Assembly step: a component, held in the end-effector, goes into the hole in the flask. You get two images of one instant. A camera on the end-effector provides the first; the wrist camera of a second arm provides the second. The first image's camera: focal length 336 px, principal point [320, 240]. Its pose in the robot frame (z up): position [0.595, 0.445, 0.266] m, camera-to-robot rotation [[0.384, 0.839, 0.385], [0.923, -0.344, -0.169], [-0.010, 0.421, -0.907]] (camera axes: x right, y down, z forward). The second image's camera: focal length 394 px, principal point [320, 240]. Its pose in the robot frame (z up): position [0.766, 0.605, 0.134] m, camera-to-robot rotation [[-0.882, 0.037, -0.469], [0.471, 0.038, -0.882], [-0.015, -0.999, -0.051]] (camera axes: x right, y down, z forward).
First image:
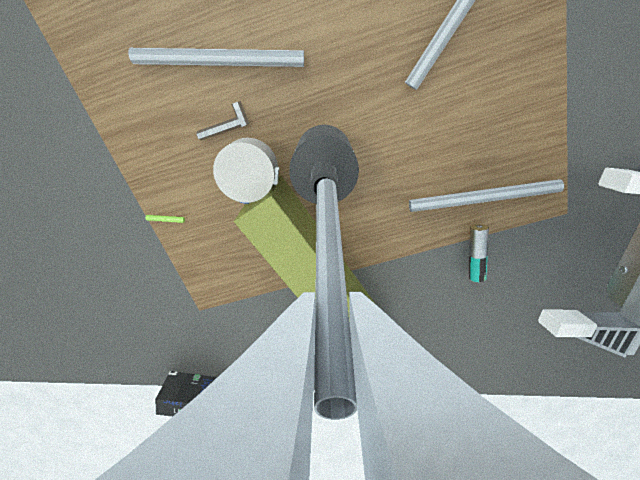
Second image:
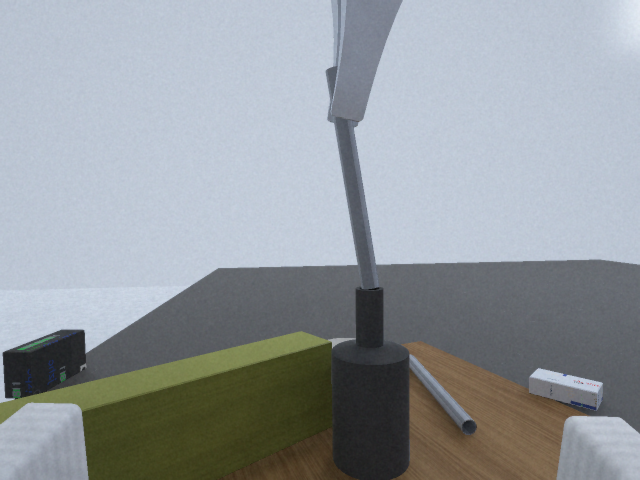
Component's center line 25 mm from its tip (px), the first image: [327, 211]
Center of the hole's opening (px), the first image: [324, 187]
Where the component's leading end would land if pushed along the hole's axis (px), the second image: [370, 288]
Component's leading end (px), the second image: [370, 287]
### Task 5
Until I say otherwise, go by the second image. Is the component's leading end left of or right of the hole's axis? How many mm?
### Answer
0.6 mm right
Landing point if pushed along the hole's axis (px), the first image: [326, 187]
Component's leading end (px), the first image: [326, 187]
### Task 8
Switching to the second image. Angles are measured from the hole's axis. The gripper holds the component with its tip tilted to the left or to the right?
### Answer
The tip is tilted to the right.
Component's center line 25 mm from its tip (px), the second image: [363, 242]
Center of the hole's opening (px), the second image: [369, 288]
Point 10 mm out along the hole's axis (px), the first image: [324, 193]
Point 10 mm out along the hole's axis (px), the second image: [369, 270]
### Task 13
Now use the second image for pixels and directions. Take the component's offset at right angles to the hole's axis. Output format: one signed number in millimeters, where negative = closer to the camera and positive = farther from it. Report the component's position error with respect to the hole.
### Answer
-1.1
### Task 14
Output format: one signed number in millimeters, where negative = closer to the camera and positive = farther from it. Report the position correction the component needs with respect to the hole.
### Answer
1.1
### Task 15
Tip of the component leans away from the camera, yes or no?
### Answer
Yes
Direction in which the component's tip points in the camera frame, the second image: [0.17, 0.98, 0.08]
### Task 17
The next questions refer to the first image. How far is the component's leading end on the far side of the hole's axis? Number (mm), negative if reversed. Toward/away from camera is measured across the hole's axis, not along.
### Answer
-0.3
